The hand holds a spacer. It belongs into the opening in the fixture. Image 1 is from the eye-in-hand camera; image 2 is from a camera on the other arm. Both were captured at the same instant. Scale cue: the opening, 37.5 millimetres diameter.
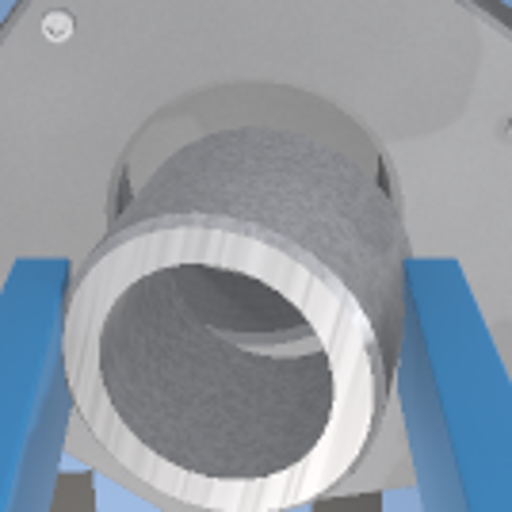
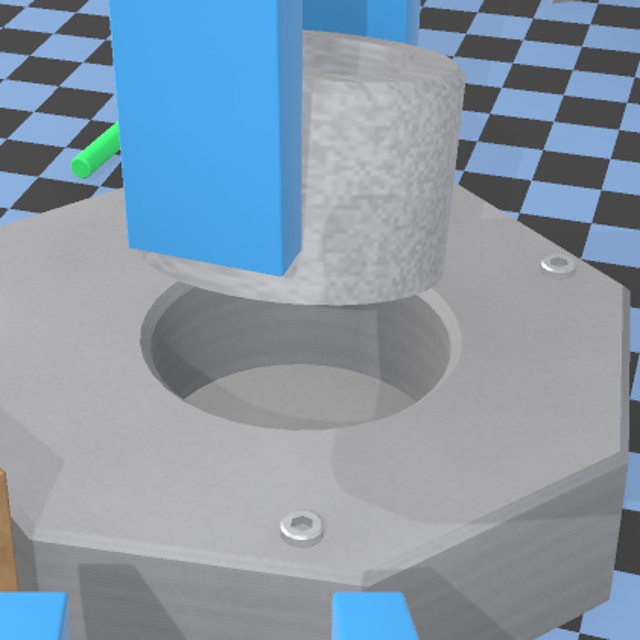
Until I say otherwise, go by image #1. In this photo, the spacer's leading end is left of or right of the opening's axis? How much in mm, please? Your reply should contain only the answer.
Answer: Right, 1.5 mm
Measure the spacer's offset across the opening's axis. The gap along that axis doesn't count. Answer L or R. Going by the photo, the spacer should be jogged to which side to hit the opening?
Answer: L
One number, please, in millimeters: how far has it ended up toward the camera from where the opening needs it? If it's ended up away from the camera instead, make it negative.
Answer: -0.8 mm
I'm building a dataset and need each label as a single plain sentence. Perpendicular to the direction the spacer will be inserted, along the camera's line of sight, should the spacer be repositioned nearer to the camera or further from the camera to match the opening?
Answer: It should be repositioned nearer to the camera.
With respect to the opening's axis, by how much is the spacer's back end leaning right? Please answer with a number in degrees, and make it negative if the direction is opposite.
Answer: -15
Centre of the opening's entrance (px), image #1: (254, 215)
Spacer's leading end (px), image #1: (268, 264)
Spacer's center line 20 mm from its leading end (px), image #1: (225, 351)
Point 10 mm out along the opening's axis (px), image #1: (255, 251)
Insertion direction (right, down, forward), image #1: [0.00, -0.28, 0.96]
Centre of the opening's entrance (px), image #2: (300, 332)
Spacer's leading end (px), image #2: (290, 255)
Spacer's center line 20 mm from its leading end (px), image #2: (304, 92)
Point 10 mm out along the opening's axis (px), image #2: (300, 264)
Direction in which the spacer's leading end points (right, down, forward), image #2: [-0.07, 0.95, 0.29]
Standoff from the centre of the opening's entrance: 12.1 mm
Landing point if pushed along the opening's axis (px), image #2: (289, 338)
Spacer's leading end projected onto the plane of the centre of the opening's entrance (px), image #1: (266, 220)
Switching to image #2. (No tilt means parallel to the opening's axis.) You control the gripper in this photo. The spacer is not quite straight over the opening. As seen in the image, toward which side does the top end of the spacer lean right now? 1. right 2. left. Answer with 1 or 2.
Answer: 1
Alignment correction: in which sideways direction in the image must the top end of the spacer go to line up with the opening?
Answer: Left
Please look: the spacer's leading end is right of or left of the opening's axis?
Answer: Left
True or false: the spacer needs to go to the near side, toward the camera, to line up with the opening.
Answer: False
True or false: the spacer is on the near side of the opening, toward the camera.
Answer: True
